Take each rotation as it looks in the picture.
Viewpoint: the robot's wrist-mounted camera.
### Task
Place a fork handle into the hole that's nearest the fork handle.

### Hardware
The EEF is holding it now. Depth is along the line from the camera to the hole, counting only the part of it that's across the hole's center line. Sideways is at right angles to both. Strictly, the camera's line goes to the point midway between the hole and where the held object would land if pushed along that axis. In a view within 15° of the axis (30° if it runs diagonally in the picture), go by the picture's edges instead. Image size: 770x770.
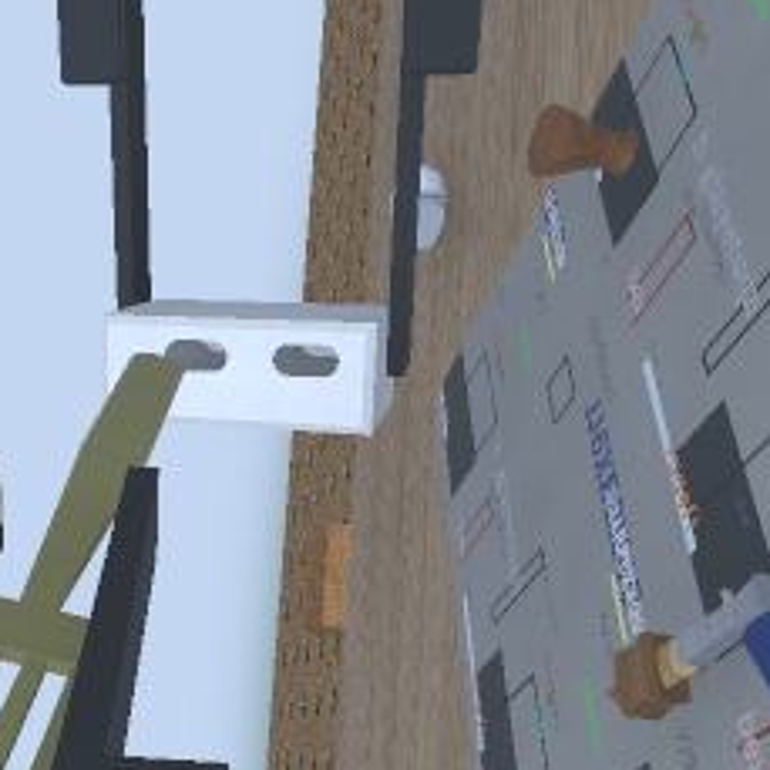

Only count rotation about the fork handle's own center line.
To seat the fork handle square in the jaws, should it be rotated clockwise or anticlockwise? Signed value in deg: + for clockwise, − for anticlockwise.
-10
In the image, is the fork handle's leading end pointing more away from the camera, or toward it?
away
